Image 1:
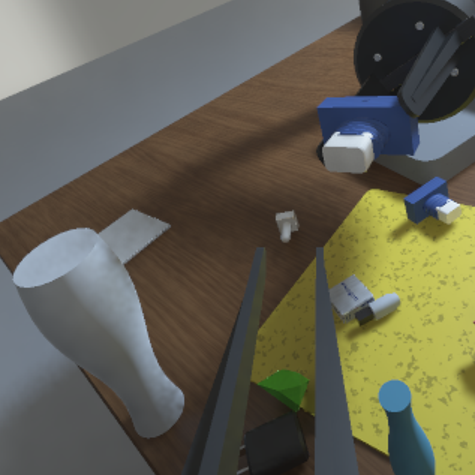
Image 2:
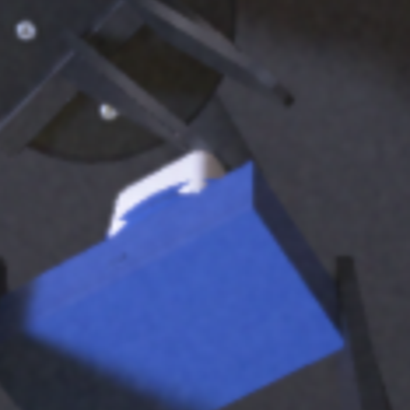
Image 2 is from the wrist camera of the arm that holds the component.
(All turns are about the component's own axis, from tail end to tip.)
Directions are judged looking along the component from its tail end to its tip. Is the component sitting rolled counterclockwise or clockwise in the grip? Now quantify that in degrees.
Counterclockwise, 32°

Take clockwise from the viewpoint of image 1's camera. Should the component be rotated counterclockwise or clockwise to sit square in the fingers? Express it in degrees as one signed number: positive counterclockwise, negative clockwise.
32

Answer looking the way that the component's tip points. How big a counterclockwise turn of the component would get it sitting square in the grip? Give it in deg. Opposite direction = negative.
-32

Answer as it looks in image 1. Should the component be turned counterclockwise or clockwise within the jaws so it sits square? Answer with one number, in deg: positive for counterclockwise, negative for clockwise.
32

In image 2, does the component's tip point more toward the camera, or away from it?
Away
